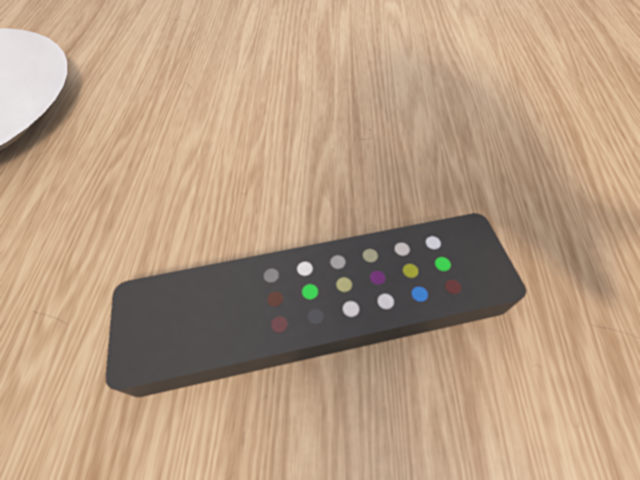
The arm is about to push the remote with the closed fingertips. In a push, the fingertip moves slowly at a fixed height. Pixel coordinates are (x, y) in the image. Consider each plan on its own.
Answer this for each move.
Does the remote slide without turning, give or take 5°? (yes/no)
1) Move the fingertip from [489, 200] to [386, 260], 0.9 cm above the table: no
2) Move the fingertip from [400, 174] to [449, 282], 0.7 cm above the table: no
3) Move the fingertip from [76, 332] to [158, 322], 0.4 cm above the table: yes
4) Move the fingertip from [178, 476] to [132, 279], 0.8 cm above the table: no
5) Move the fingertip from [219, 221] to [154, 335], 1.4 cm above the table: no
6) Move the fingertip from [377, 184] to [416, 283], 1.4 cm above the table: no
